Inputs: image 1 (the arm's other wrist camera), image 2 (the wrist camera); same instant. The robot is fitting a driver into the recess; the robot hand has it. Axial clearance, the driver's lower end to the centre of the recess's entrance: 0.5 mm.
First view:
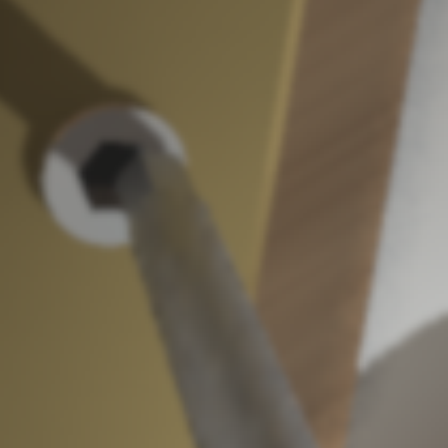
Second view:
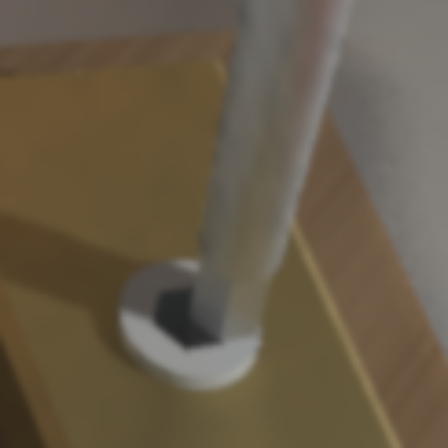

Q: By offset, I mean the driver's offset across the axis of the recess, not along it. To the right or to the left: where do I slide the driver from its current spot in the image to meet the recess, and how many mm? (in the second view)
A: To the left, 2.9 mm
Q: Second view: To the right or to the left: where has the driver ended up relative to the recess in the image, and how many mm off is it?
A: To the right, 2.9 mm
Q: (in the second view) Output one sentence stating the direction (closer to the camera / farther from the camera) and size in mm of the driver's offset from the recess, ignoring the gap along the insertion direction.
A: The driver is 1.4 mm farther from the camera.
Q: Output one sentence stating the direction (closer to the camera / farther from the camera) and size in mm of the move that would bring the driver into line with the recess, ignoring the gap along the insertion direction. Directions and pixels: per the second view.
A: Move it 1.4 mm closer to the camera.
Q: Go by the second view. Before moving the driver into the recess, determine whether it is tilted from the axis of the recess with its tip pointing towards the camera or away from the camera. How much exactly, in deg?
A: Away, 6°
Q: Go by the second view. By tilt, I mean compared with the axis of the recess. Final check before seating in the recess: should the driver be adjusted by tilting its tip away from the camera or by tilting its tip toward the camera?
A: It should be adjusted by tilting its tip 6° toward the camera.
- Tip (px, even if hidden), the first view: (152, 183)
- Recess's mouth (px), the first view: (116, 176)
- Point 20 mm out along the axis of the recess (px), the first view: (163, 244)
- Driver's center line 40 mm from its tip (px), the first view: (235, 397)
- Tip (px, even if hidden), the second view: (225, 311)
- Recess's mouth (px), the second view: (191, 318)
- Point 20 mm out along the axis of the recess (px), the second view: (219, 150)
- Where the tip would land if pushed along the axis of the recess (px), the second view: (224, 314)
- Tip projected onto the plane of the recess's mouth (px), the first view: (151, 182)
